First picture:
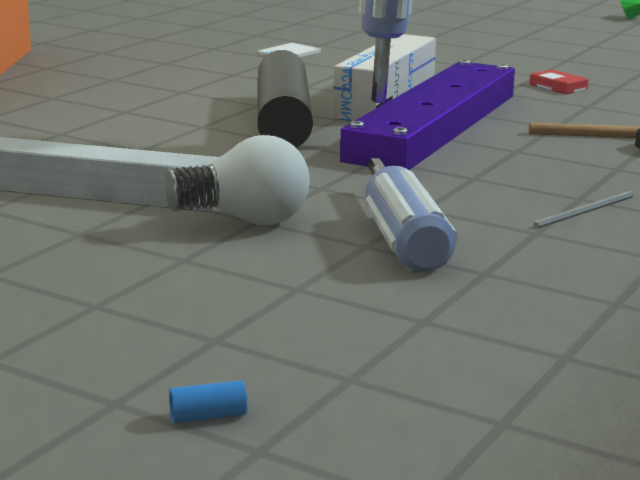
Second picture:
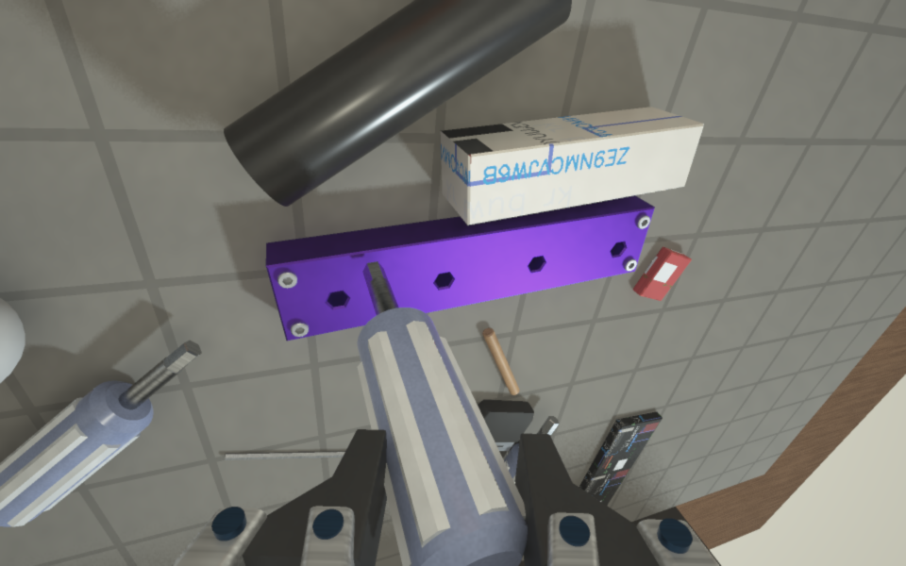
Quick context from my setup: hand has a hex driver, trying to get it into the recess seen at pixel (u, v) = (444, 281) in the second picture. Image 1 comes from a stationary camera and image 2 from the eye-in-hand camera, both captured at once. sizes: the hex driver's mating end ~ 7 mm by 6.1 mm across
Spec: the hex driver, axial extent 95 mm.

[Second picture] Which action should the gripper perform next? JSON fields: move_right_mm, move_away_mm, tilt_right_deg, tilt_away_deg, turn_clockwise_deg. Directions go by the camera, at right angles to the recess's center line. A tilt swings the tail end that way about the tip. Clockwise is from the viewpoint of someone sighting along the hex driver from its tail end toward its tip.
{"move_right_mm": 21.0, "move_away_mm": 21.8, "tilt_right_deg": 0, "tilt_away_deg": -2, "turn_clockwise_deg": 0}
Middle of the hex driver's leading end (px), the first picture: x=378, y=101
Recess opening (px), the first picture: x=427, y=102
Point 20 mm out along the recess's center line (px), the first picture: x=428, y=62
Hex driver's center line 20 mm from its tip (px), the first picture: x=381, y=59
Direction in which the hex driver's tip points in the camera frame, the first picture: [-0.05, 0.93, 0.37]
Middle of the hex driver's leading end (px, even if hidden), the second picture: x=372, y=269
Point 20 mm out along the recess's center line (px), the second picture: x=462, y=312
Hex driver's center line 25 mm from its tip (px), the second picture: x=389, y=316
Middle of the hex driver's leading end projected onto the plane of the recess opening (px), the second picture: x=370, y=261
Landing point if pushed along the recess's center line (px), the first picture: x=378, y=112

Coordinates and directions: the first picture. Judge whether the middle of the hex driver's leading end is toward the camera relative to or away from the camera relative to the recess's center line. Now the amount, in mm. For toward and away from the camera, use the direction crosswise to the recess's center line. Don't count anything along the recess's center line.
19.8 mm toward
